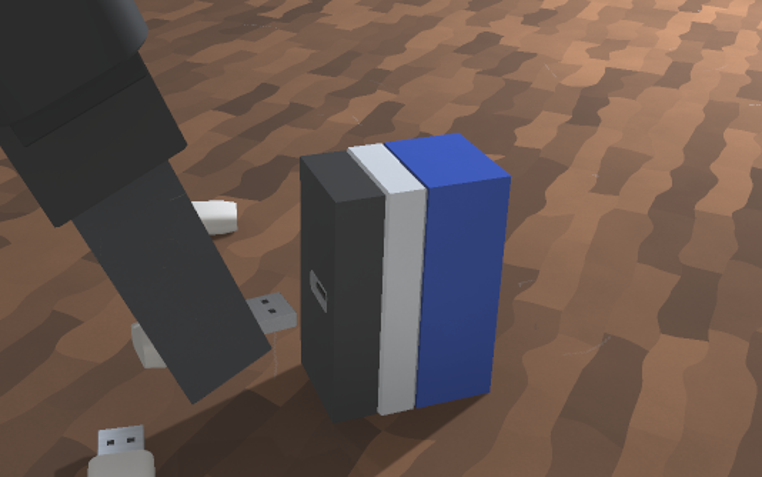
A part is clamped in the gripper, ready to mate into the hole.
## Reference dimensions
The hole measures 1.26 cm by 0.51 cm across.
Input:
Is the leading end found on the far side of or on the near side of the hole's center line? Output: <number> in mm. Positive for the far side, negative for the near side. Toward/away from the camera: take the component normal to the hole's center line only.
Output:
1
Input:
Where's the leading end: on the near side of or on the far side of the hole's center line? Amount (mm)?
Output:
Far side, 1 mm
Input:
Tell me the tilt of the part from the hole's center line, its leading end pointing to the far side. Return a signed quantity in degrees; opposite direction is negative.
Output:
5.4
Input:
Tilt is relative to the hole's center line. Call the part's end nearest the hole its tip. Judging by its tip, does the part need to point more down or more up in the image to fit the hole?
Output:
down
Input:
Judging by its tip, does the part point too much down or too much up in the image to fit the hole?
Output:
up
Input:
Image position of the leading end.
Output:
(288, 308)
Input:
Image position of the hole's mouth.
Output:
(318, 290)
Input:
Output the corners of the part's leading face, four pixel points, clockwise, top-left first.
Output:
(279, 291), (296, 312), (297, 326), (279, 305)
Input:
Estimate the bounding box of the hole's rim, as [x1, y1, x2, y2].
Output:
[311, 271, 326, 310]
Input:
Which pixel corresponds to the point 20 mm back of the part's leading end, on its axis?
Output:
(218, 325)
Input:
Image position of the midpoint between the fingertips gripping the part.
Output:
(202, 337)
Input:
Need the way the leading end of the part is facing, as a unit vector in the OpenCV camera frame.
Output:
[0.91, -0.17, 0.38]
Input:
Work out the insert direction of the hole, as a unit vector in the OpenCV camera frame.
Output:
[0.95, -0.13, 0.29]
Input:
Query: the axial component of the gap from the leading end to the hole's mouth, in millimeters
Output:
9 mm
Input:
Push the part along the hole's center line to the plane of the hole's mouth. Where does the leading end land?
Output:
(319, 303)
